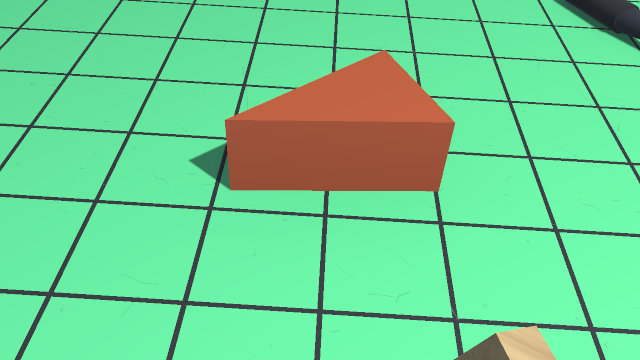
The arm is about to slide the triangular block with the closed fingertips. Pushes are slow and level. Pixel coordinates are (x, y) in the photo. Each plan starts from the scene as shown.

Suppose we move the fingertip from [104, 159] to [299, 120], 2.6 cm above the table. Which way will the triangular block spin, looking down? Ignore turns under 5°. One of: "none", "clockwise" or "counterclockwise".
none

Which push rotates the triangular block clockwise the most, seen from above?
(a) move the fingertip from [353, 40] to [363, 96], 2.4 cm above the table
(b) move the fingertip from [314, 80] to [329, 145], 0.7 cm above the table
(a)

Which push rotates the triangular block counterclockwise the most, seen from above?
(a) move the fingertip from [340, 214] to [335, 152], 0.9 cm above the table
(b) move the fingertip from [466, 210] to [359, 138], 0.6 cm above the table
(b)
